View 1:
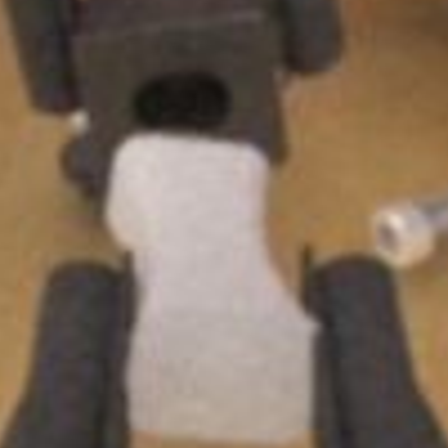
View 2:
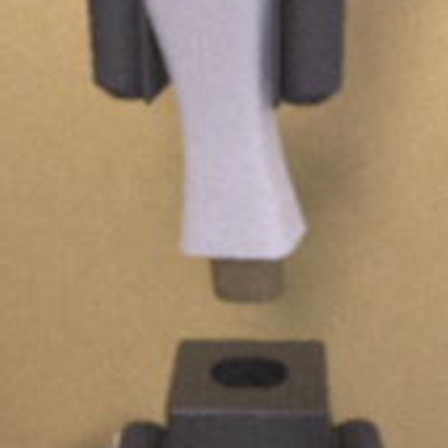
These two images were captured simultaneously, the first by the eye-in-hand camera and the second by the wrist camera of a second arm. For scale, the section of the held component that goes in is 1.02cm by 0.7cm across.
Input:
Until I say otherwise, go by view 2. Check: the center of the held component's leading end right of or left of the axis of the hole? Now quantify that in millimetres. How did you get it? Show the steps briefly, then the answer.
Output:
Tip at (249, 291), hole at (249, 372)
Gap along the axis ≈ 12.0 mm
Pushed straight in, it lands at (250, 366)
Its miss has a component of 1.3 px right
Scale that way ≈ 7.08 px/mm
Offset = 1.3 / 7.08 = 0.2 mm
Final answer: Right, 0.2 mm
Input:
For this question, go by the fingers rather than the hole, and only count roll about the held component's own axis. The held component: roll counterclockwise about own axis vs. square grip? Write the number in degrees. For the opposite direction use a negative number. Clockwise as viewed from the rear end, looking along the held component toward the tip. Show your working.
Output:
Across its tip, its midline runs from (217, 289) to (282, 294)
Square in the fingers, that would run from (215, 292) to (284, 291)
So it's rolled about 10° clockwise
Final answer: -10
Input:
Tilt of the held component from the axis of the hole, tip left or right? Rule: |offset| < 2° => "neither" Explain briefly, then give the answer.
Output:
Tip at (249, 291)
30 mm back along its center line: (222, 76)
If it were straight, that would be at (246, 75)
The difference has a component of 24.1 px left
At about 8.16 px/mm, that's 24.1 / 8.16 = 3.0 mm
Its rear end leans asin(3.0 / 30) = 6° that way, so its tip points right
Final answer: Right
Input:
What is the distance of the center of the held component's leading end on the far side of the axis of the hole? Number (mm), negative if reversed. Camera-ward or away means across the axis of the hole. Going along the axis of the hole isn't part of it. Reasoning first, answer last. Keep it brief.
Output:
View 2: tip at (249, 291), hole at (249, 372)
View 1: tip at (181, 161), hole at (182, 103)
Let g be the gap along the axis, d the offset away from view 2's camera, and s the offset to the right in view 2
s ≈ 0.2 mm
In view 2 it looks 10.9 mm out along the axis: 0.84 g + 0.54 d = 10.9
In view 1 it looks 6.0 mm out along the axis: 0.39 g + 0.9 d + 0.2 s = 6.0
Solving: g = 12.1 mm, d = 1.4 mm
Final answer: 1.4
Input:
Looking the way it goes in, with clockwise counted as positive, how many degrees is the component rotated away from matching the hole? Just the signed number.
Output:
+17
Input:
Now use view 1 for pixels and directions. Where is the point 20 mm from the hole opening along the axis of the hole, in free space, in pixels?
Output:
(179, 182)
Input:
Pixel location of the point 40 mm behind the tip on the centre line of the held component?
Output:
(222, 363)
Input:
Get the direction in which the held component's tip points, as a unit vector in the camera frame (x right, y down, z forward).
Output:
[-0.09, -0.30, 0.95]
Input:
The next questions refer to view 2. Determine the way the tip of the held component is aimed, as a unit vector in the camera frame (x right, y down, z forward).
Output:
[0.11, 0.90, 0.42]
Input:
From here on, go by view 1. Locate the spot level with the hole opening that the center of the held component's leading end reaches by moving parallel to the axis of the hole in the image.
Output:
(183, 116)
